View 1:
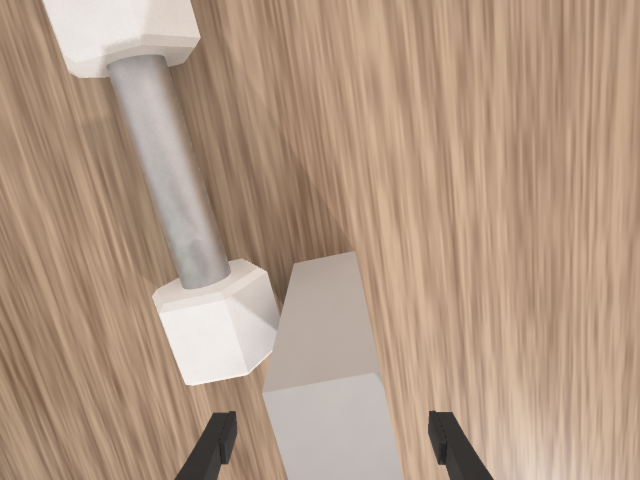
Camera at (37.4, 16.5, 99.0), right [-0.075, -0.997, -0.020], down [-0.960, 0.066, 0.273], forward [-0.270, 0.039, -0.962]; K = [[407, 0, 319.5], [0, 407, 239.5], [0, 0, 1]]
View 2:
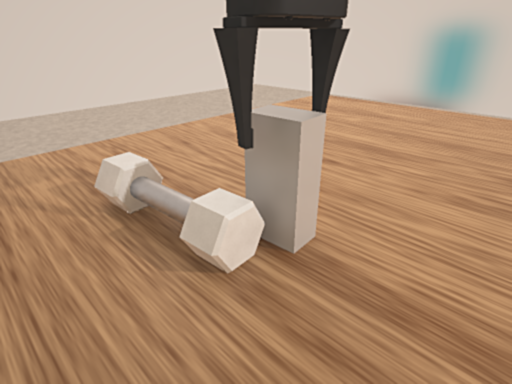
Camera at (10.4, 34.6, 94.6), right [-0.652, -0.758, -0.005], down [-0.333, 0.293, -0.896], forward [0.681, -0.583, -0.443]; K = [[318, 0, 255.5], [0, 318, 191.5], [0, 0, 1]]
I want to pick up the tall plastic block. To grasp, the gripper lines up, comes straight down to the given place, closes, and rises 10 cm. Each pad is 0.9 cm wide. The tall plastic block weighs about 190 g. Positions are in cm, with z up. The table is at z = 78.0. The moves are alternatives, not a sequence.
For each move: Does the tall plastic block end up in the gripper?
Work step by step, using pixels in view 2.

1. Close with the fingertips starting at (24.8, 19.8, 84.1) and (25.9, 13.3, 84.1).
Open fingertips: (281, 195) and (326, 168)
Their height above the table: 6.1 cm
Way in: clear.
The fingers overlap it by 5.1 cm from their tips.
Width at the pads: 3.3 cm
Once gripped, the pads press on it head-on.
Weight: about 190 g
Center of mass: (282, 178), 2.6 cm horizontally from the middle of where it's gripped
The pads can hold that.
Answer: Yes

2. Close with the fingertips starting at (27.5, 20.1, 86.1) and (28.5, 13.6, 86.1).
Open fingertips: (254, 160) and (302, 140)
Their height above the table: 8.1 cm
Way in: clear.
The fingers overlap it by 3.1 cm from their tips.
Width at the pads: 3.3 cm
Once gripped, the pads press on it head-on.
Weight: about 190 g
Center of mass: (282, 178), 0.3 cm horizontally from the middle of where it's gripped
The pads can hold that.
Answer: Yes
